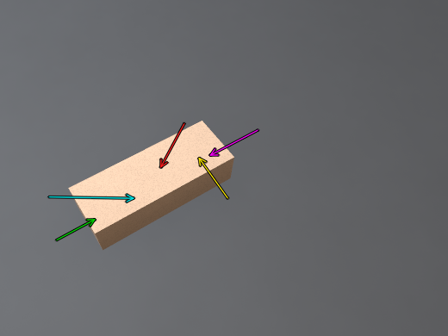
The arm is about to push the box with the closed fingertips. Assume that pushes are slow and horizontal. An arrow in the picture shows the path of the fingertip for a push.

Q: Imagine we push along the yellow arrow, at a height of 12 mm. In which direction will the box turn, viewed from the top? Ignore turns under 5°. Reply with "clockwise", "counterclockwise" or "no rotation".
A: counterclockwise
